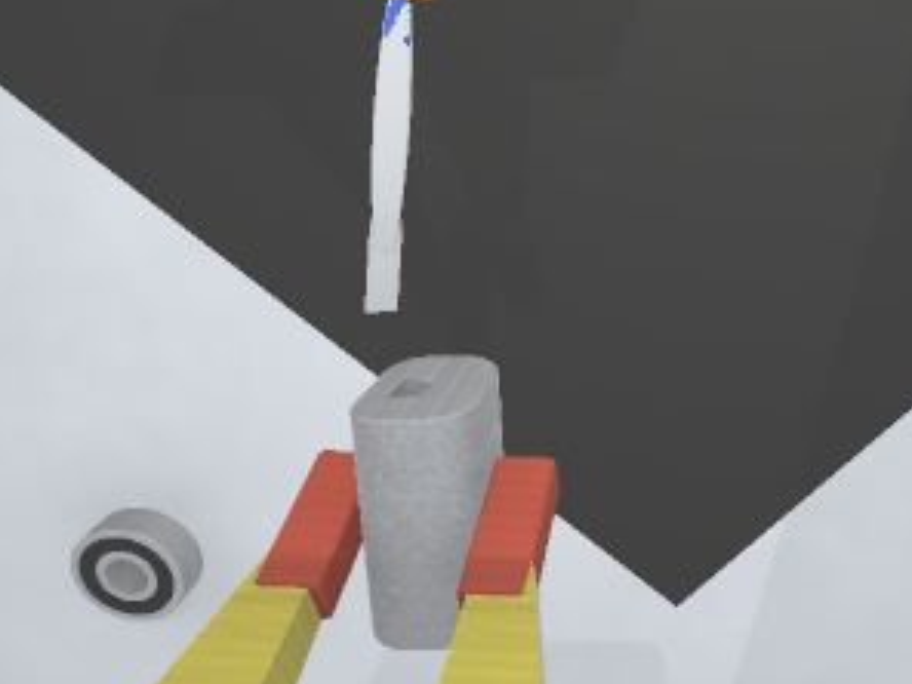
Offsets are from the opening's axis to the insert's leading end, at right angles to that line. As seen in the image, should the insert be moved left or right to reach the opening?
Right
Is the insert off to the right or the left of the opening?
It's off to the left.
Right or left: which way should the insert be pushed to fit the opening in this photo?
It should be pushed to the right.
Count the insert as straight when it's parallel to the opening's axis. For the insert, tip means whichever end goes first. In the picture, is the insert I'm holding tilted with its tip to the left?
Yes
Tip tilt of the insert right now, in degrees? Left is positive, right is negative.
+8°
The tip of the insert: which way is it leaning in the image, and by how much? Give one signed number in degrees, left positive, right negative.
8°
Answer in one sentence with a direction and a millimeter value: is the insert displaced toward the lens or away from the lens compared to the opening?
It is displaced 9.9 mm away from the lens.
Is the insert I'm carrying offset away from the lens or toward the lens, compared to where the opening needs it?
It's offset away from the lens.
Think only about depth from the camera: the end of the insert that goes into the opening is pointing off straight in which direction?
Away from the camera
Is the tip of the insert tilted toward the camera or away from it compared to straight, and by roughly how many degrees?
Away from the camera, 3°
